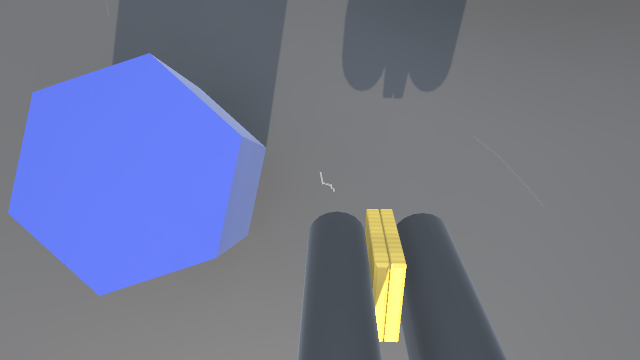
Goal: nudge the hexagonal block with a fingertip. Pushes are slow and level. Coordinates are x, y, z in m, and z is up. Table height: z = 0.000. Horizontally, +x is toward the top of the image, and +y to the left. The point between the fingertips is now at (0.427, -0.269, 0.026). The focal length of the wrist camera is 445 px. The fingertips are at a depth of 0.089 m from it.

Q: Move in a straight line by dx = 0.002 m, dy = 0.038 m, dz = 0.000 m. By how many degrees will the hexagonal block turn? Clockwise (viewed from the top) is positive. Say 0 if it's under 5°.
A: 27

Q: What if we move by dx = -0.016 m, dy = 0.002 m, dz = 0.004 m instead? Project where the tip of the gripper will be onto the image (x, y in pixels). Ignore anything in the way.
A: (368, 332)

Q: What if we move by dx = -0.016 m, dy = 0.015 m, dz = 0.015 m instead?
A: (298, 351)

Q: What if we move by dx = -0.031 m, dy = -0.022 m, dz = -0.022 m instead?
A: (455, 356)

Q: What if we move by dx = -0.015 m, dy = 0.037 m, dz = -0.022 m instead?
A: (220, 288)
